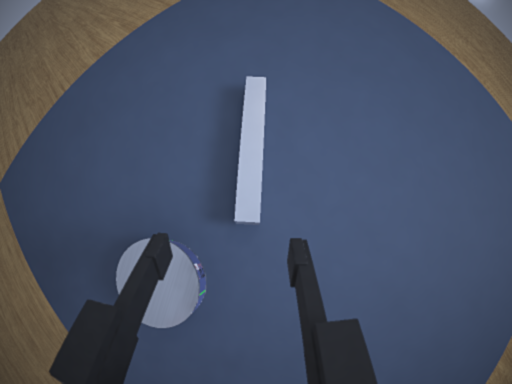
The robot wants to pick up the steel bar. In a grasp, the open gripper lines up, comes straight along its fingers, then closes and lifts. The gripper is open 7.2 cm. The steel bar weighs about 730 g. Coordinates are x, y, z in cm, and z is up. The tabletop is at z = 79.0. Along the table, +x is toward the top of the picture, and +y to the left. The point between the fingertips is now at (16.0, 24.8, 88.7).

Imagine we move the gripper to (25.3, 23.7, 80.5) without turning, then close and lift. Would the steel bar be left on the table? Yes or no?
No

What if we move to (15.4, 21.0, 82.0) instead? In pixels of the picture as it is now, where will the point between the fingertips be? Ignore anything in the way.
(280, 254)

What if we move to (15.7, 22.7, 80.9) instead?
(260, 251)

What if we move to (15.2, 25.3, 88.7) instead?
(220, 261)

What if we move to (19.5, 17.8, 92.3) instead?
(362, 173)
